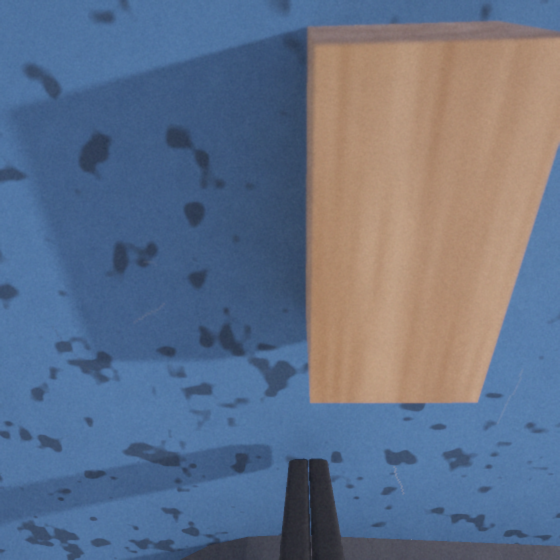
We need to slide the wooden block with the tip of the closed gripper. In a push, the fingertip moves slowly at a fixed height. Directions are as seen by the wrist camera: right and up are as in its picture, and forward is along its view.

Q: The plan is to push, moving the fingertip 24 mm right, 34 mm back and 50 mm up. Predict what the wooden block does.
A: It slides, and turns counterclockwise by about 10° (seen from above).

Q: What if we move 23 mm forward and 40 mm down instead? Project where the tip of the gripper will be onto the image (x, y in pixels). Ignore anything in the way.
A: (303, 556)

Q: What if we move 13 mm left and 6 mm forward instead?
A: (263, 461)
